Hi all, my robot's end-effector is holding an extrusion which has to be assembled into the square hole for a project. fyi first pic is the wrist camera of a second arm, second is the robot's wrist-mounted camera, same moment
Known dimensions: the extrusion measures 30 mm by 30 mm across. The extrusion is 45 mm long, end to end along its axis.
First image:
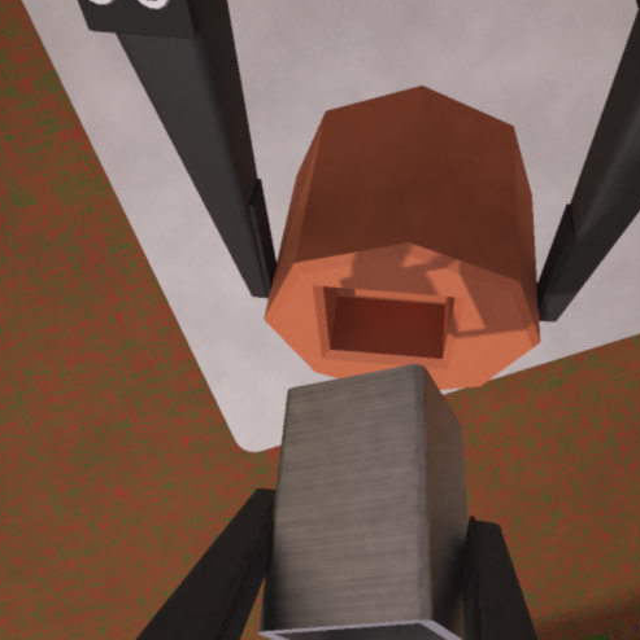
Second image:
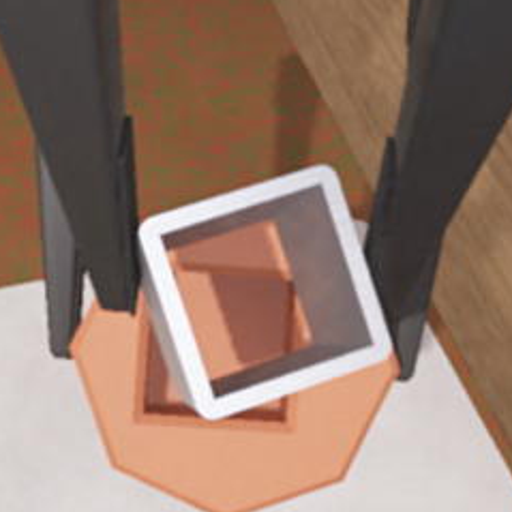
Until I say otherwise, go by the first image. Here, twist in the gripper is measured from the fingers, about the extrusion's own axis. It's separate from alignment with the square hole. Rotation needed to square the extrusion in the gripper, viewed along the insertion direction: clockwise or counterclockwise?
Clockwise
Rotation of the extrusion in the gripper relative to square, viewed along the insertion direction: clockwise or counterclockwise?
Counterclockwise
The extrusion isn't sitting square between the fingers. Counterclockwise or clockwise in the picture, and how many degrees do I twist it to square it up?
Clockwise, 22.9°
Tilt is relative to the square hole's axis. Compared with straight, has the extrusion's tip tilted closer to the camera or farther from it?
Farther from the camera.
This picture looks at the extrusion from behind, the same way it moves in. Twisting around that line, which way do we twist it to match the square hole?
Clockwise.
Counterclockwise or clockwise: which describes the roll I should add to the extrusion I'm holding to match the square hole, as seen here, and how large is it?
Clockwise, 22.3°.
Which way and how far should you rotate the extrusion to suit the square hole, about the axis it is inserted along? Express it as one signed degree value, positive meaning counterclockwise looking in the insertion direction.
-22.3°
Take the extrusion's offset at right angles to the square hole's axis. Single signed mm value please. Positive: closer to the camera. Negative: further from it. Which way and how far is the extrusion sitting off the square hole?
10.4
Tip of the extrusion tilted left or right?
Left
